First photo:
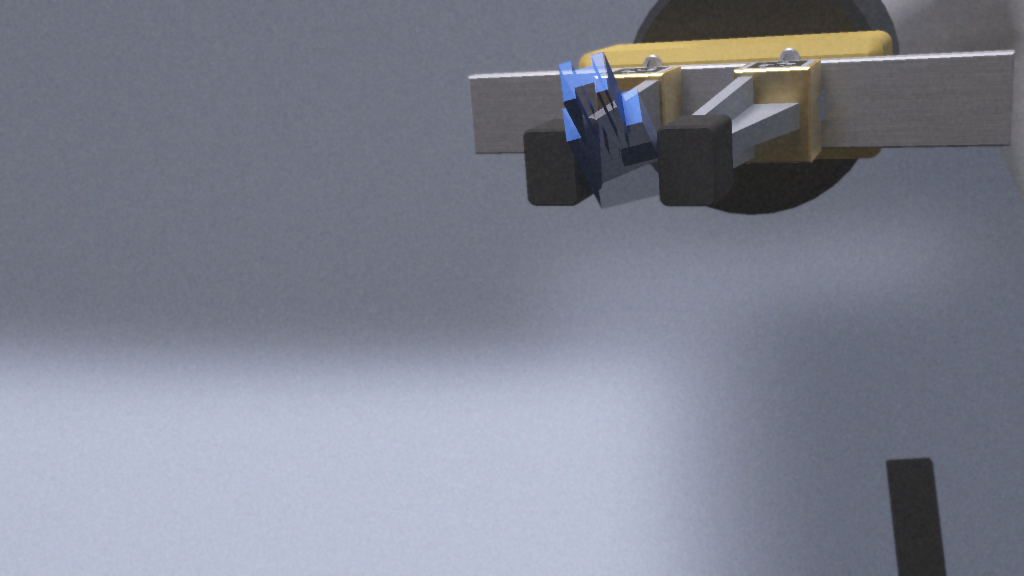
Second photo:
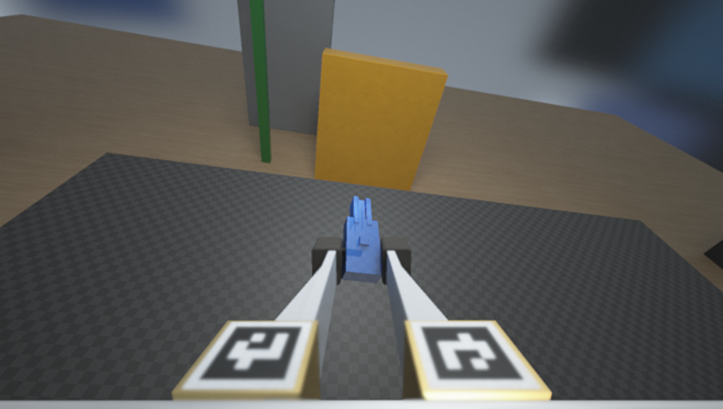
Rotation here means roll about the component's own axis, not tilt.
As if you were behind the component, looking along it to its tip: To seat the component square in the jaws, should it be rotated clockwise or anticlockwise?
Anticlockwise

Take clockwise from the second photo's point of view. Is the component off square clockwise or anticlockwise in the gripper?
Clockwise

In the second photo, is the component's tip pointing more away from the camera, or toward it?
Away
